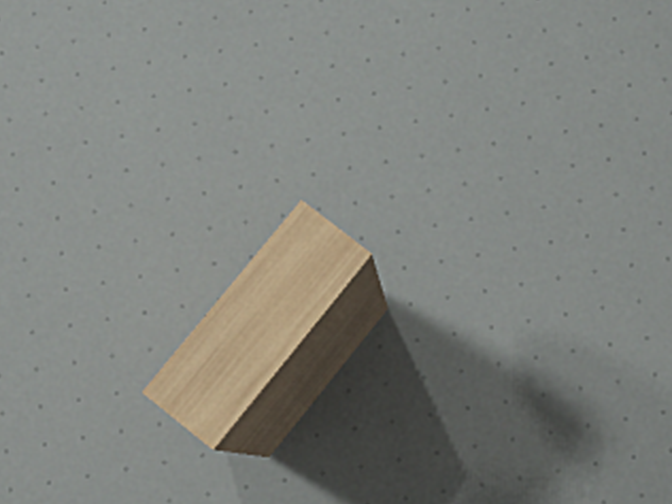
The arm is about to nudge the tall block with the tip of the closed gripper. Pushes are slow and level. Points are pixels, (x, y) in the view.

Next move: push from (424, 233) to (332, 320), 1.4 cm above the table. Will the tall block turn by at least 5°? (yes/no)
no
